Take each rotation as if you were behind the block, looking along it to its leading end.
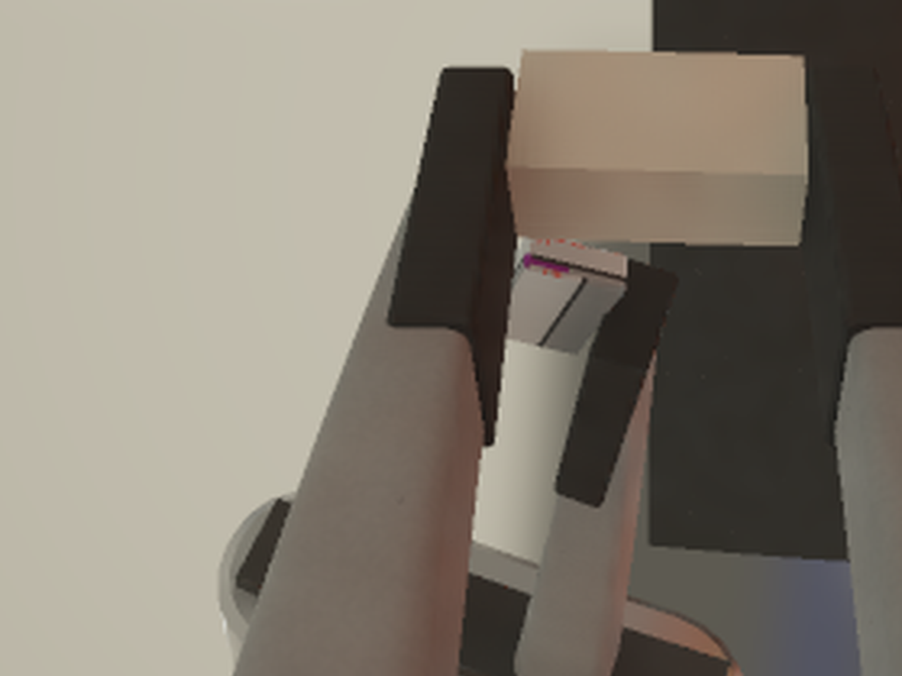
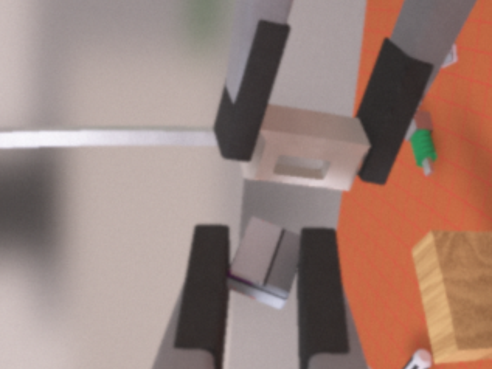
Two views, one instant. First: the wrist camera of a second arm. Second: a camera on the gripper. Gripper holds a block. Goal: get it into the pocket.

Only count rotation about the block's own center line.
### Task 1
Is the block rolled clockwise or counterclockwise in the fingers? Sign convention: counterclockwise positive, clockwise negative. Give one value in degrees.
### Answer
-15.2
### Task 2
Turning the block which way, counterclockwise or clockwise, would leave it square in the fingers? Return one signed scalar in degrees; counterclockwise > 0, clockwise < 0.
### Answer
15.2
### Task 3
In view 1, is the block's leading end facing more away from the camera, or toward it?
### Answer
Toward
